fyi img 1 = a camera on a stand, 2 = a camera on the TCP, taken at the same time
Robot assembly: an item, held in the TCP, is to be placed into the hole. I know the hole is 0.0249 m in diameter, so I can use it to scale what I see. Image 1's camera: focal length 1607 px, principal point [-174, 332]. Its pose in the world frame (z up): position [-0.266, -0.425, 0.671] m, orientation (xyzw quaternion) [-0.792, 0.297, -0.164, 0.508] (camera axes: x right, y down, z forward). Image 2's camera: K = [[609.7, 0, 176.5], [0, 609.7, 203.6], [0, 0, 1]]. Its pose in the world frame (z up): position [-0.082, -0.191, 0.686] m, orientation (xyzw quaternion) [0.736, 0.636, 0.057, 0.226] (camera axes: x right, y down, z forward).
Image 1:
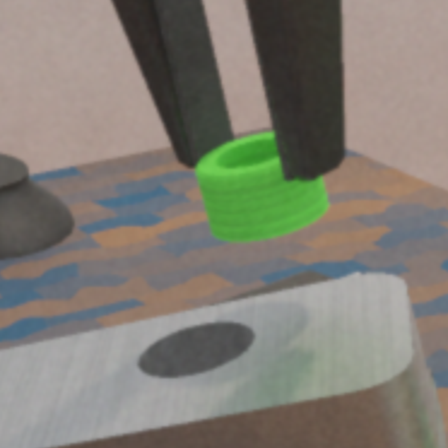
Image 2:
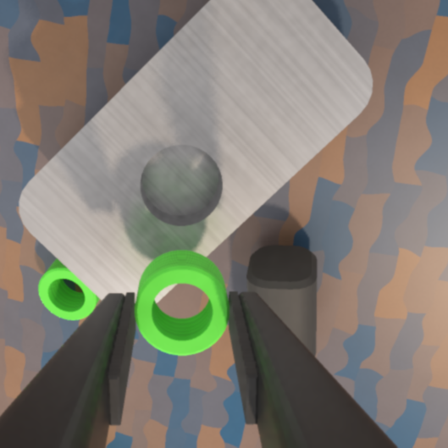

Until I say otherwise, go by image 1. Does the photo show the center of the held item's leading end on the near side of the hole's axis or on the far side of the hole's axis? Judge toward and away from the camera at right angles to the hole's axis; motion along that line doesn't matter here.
far side
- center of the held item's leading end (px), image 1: [269, 216]
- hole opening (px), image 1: [195, 349]
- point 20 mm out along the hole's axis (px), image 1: [169, 263]
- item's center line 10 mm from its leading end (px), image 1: [258, 173]
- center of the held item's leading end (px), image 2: [181, 292]
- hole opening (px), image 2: [181, 186]
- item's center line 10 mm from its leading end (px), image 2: [182, 305]
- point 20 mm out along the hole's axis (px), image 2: [183, 198]
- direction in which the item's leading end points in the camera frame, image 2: [0.00, -0.21, 0.98]
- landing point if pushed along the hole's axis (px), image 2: [180, 272]
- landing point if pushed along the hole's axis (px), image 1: [290, 293]
